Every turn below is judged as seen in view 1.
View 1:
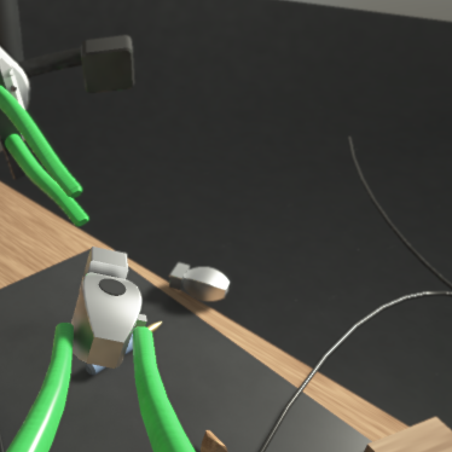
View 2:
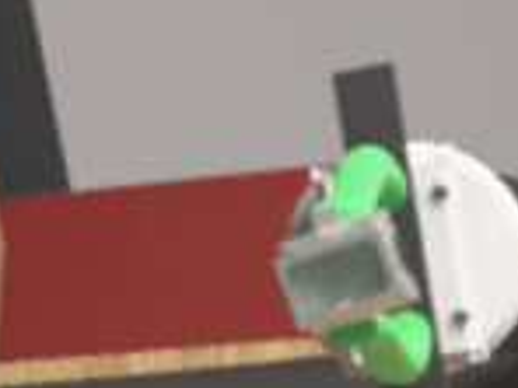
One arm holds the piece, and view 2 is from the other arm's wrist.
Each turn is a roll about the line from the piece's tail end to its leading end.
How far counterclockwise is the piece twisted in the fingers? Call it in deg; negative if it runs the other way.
-11

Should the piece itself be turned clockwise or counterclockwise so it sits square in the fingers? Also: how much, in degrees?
Counterclockwise, 11°
